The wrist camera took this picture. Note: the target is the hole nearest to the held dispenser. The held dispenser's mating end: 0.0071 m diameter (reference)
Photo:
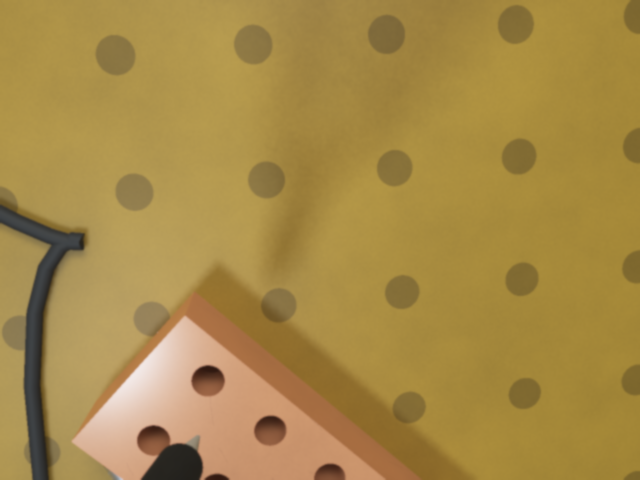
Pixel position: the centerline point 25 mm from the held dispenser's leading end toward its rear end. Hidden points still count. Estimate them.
(176,472)
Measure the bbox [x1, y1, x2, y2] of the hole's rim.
[191, 365, 224, 396]
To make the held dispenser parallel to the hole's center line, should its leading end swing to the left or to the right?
Left
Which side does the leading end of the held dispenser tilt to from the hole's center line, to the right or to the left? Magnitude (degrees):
Right, 8°
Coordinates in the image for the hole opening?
(208,380)
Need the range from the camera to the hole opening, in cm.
20.7 cm
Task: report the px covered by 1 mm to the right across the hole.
3.1
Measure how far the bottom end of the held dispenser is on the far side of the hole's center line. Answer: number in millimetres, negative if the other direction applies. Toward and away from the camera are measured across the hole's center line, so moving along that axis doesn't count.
+0.7
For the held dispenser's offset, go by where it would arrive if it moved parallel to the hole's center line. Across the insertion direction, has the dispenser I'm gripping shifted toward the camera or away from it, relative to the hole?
It has shifted away from the camera.
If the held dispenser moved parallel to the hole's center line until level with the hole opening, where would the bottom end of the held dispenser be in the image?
(208,382)
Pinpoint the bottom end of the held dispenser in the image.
(197,437)
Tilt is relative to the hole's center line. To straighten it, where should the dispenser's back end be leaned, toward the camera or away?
It should be leaned away from the camera.
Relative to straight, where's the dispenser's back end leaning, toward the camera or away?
It's leaning toward the camera.
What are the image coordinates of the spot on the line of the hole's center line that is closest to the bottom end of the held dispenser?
(197,434)
